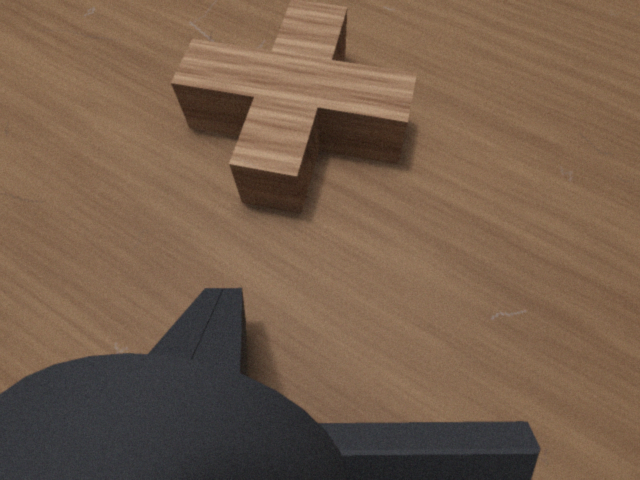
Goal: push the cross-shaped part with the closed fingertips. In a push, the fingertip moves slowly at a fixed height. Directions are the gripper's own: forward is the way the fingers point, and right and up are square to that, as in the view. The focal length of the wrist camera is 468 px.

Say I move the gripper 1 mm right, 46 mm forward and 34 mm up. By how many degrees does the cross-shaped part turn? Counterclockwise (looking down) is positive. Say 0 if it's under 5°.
-11

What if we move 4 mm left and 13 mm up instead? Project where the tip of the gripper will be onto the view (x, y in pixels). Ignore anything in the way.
[204, 258]
